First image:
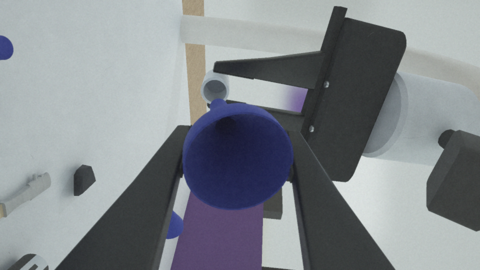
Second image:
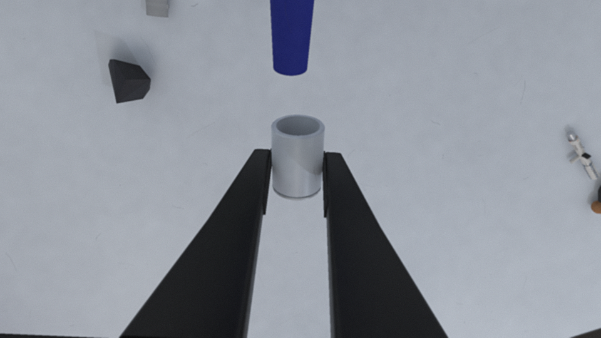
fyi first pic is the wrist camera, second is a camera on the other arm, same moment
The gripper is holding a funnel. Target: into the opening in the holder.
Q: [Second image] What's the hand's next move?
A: Swing the funnel's back end 9 deg away from the viewer, pivoting on its tip. Move the funnel 3 mm to the right and 4 mm away from the viewer. Then guide it straight in.
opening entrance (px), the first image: (214, 91)
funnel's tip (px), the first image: (218, 106)
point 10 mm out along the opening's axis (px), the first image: (214, 95)
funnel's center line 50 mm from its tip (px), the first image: (232, 144)
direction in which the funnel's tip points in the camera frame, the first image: [-0.18, -0.41, 0.89]
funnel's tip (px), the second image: (290, 67)
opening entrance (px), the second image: (298, 125)
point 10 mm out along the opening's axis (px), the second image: (298, 97)
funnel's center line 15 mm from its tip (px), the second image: (291, 17)
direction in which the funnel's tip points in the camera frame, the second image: [-0.04, 0.75, 0.66]
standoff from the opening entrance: 21 mm
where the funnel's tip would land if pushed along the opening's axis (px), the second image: (289, 130)
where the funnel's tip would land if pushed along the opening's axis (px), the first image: (219, 96)
